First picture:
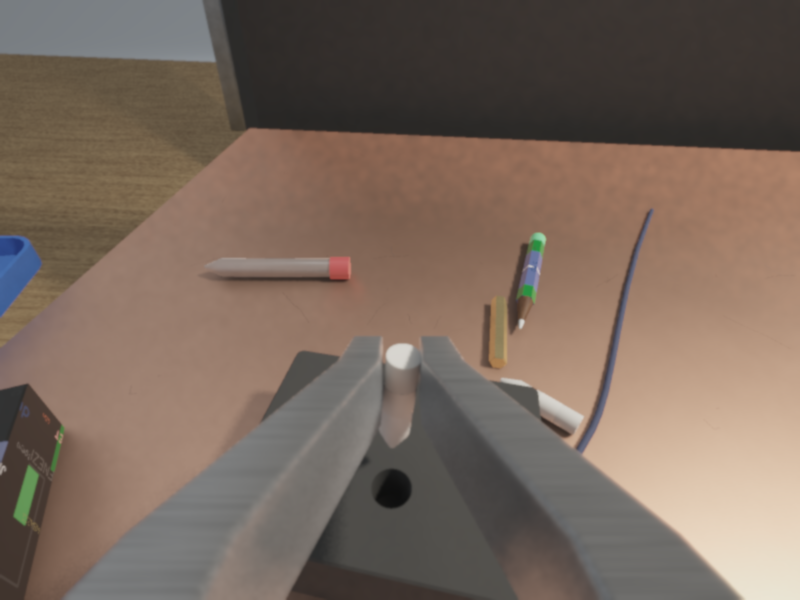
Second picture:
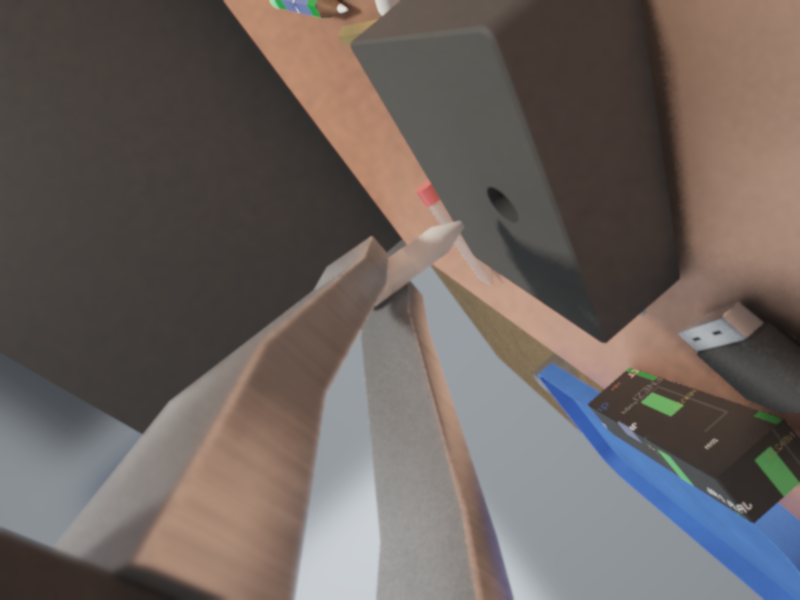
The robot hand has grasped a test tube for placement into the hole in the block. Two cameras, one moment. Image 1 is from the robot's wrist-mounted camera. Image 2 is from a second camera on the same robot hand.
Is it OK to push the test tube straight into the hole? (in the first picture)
Not yet. Tilt the test tube's rear end 4° left and 2° towards the camera, pivoting on its tip. Move the test tube 8.3 mm towards the camera. Then push it straight in.
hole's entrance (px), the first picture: [391, 487]
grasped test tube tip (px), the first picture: [392, 444]
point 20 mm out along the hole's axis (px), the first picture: [392, 451]
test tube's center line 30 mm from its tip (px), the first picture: [401, 376]
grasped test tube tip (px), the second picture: [461, 223]
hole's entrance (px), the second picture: [502, 205]
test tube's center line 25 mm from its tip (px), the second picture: [393, 274]
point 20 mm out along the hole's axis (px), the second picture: [447, 252]
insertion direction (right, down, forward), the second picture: [0.76, -0.65, 0.02]
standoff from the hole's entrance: 10.1 mm
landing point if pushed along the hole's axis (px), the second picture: [487, 201]
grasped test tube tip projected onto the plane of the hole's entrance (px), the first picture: [391, 462]
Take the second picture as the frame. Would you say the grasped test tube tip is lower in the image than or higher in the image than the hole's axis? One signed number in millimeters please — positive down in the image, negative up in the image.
-3.5
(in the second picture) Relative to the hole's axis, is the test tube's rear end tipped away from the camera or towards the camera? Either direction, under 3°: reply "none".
none
